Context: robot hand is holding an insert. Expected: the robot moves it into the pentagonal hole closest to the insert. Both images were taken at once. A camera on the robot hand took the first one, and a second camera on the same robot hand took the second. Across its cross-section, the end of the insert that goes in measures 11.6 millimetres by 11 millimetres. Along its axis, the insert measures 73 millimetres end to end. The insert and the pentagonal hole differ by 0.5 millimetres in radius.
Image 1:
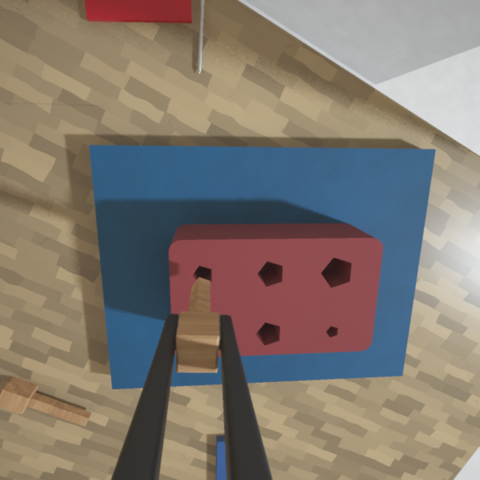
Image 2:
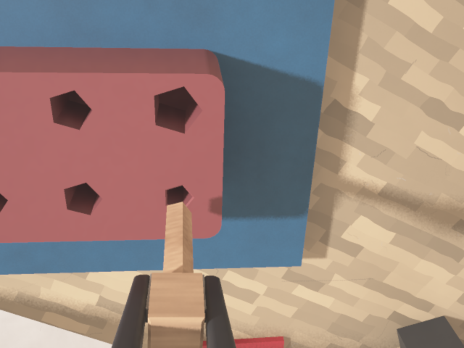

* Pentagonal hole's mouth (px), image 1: (202, 275)
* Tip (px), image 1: (201, 286)
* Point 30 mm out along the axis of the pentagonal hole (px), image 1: (201, 294)
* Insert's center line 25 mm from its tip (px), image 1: (200, 304)
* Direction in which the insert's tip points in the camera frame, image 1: [-0.08, -0.25, 0.96]
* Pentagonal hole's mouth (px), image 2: (178, 197)
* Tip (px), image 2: (177, 212)
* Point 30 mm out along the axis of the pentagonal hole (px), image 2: (177, 234)
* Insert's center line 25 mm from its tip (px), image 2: (177, 246)
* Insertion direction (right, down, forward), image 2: [-0.08, -0.47, 0.88]
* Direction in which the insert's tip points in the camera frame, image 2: [-0.09, -0.47, 0.88]
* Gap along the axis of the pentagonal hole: 15 mm
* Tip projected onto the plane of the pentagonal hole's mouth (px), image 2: (178, 195)
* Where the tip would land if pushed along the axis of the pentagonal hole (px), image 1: (202, 277)
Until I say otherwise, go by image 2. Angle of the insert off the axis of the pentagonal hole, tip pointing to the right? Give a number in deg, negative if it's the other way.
0
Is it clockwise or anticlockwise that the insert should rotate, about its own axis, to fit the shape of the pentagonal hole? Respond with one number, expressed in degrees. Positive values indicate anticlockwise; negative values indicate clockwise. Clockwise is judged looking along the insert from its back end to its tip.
3
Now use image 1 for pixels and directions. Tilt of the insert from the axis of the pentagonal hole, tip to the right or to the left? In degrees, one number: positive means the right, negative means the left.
0
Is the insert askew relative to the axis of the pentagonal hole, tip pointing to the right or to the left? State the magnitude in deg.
0°
